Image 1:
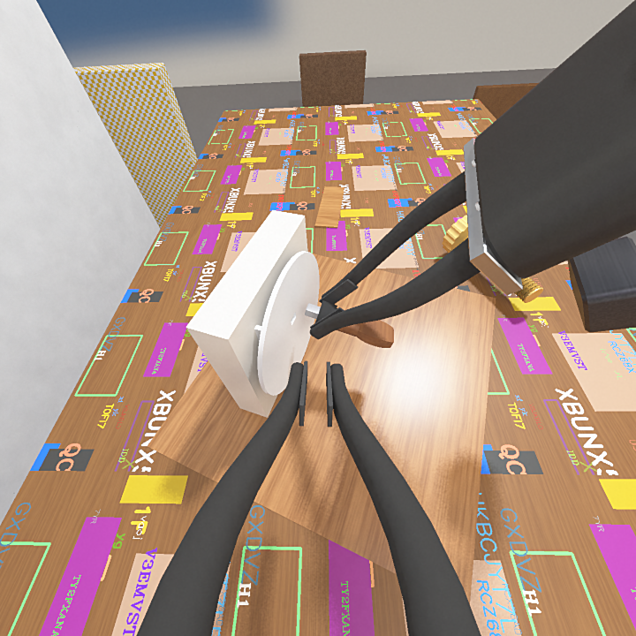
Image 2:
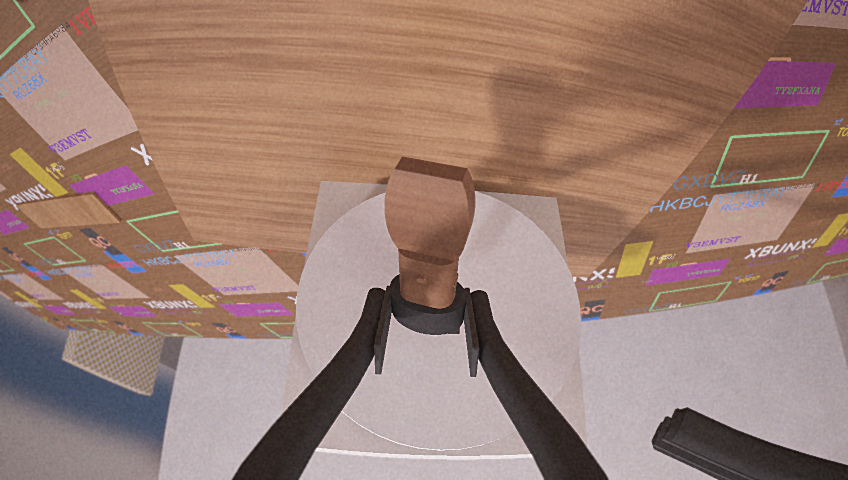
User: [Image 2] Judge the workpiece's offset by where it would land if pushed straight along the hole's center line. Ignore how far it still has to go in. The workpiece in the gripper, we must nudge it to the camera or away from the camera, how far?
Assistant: Away from the camera, 6.0 mm.

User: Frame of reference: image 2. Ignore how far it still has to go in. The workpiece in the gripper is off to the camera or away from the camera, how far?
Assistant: To the camera, 6.0 mm.

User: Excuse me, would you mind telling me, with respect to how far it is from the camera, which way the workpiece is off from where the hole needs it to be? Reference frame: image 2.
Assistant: Too near the camera

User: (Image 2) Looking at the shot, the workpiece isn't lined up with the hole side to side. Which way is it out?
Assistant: Left

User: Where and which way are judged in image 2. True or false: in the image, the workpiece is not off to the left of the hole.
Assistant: False

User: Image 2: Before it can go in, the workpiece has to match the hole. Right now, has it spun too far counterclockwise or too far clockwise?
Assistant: clockwise

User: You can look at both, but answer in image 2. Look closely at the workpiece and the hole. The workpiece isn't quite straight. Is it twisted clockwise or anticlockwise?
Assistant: clockwise

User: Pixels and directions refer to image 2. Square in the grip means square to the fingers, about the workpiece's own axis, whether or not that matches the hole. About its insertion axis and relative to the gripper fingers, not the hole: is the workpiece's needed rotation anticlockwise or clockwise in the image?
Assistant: anticlockwise

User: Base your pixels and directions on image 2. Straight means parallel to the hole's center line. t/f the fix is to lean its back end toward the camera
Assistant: true

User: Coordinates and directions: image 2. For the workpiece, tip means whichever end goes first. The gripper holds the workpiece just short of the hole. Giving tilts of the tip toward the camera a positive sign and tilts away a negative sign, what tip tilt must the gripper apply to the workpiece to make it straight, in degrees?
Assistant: -12.3°

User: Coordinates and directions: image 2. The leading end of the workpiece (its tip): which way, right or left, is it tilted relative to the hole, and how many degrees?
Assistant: Right, 7.5°
